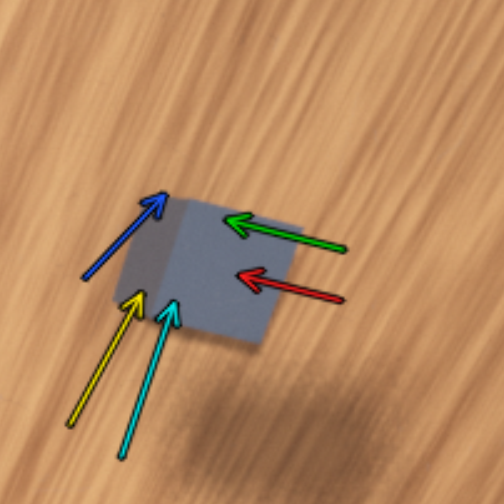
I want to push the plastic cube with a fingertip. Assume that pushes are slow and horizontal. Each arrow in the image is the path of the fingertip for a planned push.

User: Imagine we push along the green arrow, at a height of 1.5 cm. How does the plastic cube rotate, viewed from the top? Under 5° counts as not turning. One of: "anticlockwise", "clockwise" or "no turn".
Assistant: anticlockwise
